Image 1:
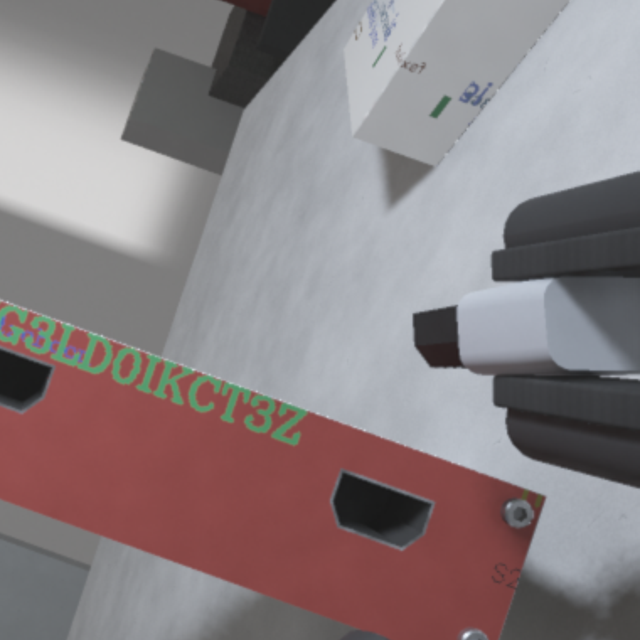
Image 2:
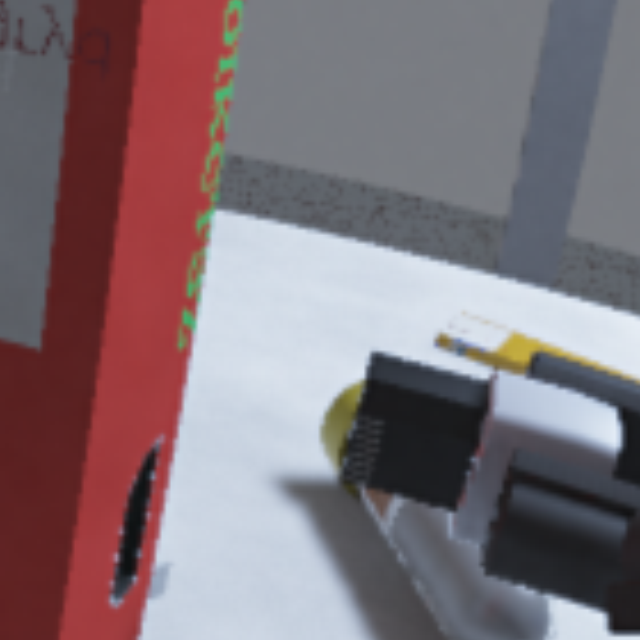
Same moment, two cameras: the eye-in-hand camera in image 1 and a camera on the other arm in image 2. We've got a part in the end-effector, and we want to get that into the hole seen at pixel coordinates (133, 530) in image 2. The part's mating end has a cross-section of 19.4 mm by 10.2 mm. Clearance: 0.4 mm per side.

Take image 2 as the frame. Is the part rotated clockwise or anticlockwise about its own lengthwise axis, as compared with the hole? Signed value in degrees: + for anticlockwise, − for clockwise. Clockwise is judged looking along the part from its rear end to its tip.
19
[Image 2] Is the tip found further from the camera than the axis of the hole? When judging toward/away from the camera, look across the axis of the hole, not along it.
Yes
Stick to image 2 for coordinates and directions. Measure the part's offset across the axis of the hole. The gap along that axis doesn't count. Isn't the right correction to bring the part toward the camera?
Yes
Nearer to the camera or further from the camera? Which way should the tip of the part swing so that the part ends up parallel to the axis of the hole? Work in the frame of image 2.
Further
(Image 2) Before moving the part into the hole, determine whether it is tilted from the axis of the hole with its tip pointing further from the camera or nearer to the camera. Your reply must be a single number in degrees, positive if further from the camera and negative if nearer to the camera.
-5
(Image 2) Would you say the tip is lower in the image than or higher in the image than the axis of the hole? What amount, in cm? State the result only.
2.17 cm higher
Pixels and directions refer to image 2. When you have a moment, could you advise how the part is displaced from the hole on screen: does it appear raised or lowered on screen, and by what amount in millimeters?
Raised, 21.7 mm
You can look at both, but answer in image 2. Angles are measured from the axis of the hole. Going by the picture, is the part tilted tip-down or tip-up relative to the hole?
tip-down
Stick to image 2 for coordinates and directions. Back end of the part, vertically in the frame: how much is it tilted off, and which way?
2°, up
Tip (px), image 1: (463, 341)
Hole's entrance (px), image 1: (378, 511)
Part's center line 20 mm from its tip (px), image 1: (543, 332)
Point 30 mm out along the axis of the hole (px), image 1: (462, 557)
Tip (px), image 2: (353, 423)
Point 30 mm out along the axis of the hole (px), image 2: (367, 604)
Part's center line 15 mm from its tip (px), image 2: (454, 450)
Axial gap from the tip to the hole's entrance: 2.02 cm
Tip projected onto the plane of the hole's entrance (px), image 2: (219, 384)
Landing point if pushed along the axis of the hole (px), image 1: (407, 339)
